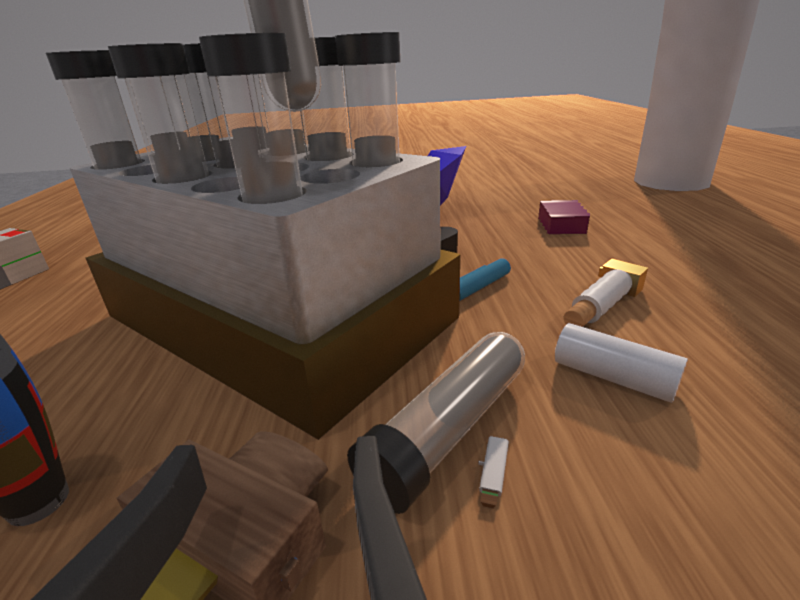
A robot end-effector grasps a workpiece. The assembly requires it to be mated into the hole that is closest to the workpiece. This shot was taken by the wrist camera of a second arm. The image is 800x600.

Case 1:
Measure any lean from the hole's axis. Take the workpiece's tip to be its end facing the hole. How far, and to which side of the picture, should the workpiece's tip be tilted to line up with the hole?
3.5° to the left

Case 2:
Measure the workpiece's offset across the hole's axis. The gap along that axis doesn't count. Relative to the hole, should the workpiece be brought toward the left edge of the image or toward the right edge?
It should be brought toward the right edge.

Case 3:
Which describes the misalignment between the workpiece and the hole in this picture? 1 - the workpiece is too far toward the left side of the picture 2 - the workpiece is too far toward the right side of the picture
1

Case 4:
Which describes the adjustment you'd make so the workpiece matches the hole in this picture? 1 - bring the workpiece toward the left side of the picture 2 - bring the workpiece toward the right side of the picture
2
